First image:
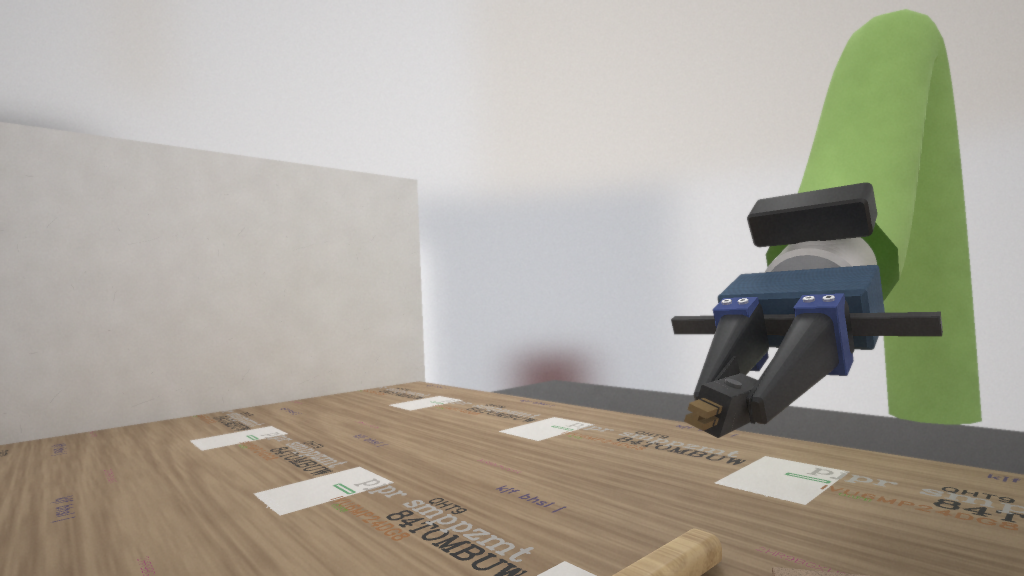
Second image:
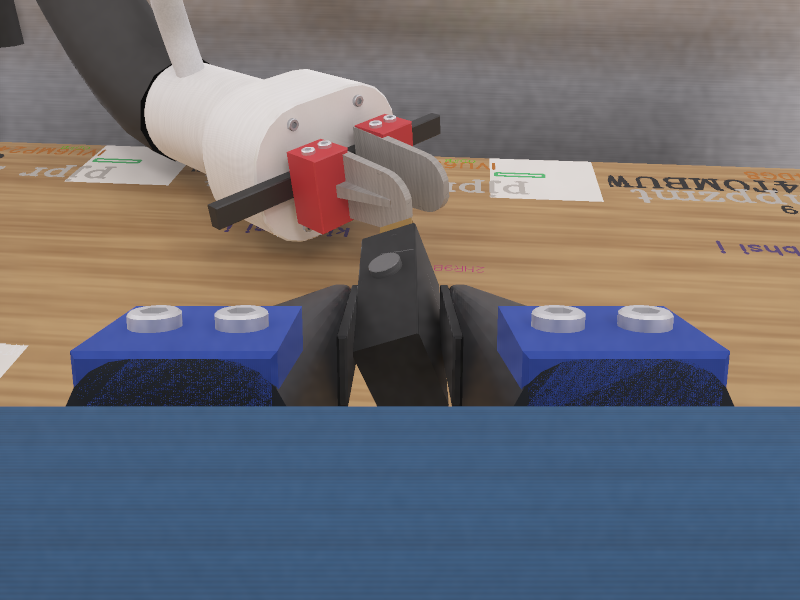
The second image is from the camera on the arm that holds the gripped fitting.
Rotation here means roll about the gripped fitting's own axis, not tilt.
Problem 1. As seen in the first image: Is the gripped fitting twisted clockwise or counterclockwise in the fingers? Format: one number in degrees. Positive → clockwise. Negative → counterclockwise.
20

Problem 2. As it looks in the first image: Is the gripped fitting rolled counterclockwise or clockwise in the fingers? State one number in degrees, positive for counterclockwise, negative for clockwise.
-20
